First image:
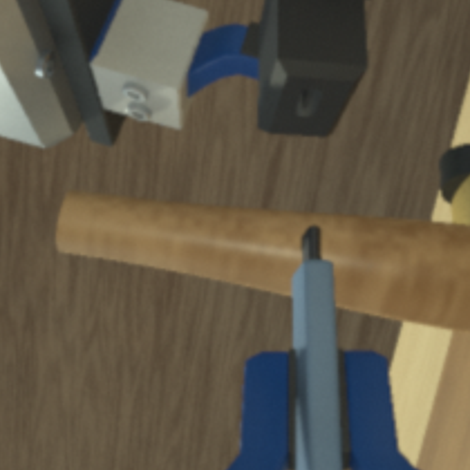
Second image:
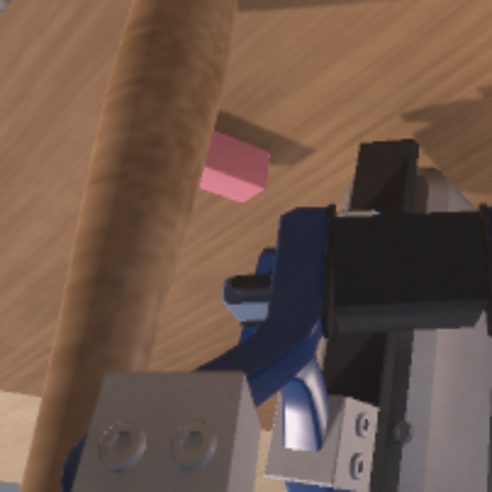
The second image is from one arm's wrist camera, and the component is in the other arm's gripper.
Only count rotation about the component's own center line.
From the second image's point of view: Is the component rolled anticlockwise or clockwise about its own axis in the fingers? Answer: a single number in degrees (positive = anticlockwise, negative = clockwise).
10

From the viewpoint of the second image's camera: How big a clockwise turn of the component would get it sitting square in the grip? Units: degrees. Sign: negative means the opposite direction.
10
